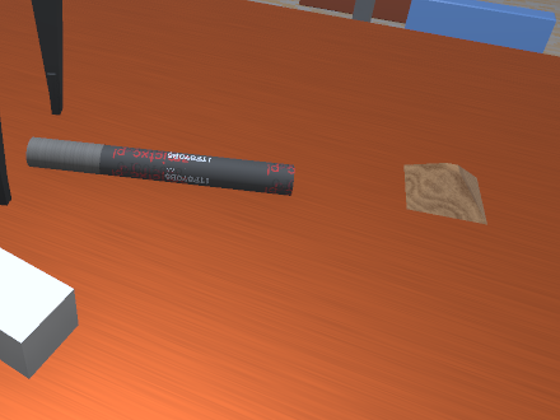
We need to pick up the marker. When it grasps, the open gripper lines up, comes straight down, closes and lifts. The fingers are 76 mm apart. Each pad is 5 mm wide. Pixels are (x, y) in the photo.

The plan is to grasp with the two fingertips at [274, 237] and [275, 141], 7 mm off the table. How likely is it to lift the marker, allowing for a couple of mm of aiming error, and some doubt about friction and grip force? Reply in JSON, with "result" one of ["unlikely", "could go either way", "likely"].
{"result": "likely"}
